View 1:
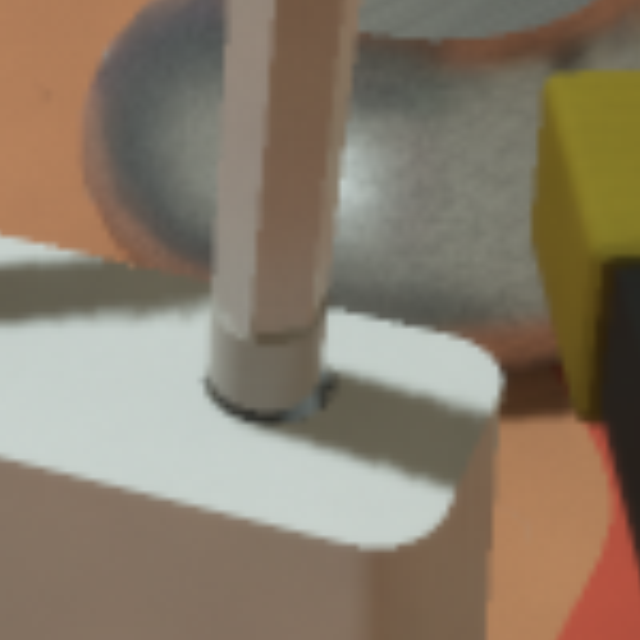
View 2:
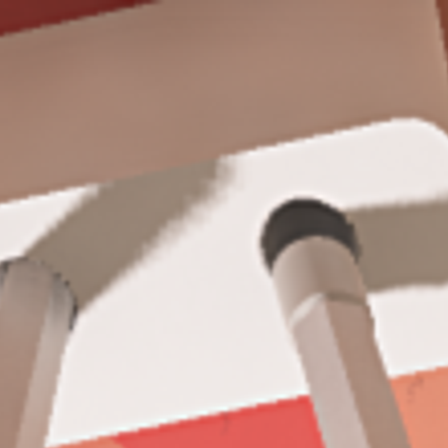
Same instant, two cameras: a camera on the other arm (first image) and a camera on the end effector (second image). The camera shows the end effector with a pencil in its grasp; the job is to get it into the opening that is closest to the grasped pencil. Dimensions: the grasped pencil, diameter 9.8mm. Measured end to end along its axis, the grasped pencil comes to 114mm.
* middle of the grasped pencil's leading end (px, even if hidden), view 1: (263, 371)
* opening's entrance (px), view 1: (269, 380)
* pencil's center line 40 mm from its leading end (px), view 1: (290, 54)
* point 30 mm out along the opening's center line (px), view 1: (268, 90)
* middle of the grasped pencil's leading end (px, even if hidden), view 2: (313, 271)
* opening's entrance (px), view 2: (308, 247)
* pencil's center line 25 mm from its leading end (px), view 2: (359, 420)
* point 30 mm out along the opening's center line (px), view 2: (309, 380)
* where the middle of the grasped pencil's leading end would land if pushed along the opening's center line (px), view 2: (313, 262)
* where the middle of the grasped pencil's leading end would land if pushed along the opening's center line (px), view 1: (263, 392)

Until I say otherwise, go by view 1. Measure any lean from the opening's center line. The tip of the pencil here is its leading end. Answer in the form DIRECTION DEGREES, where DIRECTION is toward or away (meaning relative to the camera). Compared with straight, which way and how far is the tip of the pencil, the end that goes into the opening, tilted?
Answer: away 15

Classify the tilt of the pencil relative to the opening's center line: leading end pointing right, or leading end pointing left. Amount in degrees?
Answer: left, 3°

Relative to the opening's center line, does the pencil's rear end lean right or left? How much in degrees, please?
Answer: right, 3°

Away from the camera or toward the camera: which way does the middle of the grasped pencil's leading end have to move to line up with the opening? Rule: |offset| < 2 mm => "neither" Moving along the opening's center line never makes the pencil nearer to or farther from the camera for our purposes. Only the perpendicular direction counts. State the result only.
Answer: neither
